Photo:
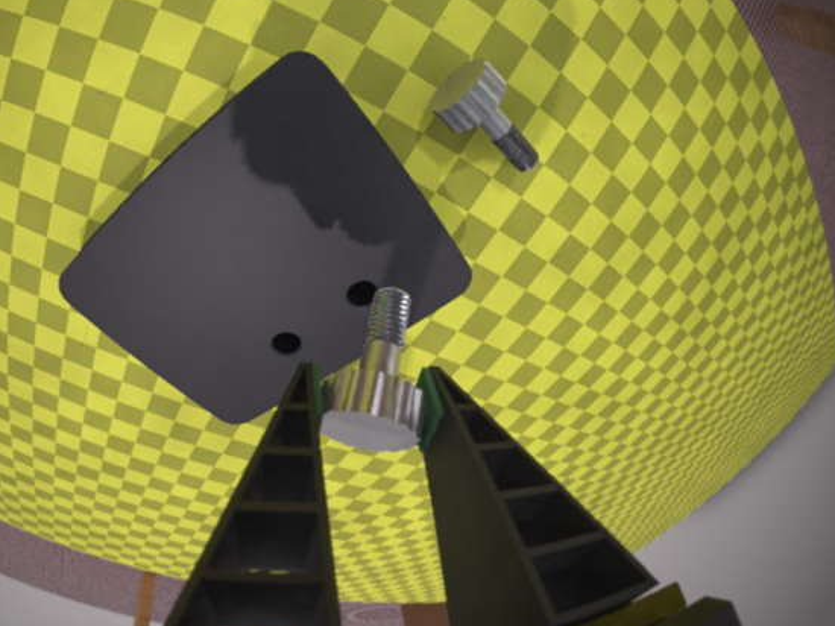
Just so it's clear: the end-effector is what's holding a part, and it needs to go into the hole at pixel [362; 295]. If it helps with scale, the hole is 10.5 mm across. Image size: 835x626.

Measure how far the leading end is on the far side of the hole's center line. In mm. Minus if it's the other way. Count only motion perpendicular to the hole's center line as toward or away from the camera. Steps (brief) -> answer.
Leading end at (392, 298), hole at (362, 295)
Gap along the axis ≈ 27.8 mm
Pushed straight in, it lands at (375, 248)
Its miss has a component of 41.9 px toward the camera
Scale that way ≈ 2.58 px/mm
Offset = 41.9 / 2.58 = 16.2 mm
Final answer: -16.2
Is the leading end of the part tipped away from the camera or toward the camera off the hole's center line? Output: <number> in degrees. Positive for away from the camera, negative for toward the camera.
-13
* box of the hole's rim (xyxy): [347, 282, 377, 307]
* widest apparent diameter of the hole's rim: 31 px
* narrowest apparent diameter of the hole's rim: 25 px
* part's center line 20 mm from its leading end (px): (380, 363)
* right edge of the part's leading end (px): (410, 298)
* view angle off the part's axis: 52°
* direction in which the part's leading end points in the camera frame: [0.24, -0.77, 0.60]
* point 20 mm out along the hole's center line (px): (371, 332)
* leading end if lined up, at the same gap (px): (375, 350)
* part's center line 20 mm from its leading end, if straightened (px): (409, 348)
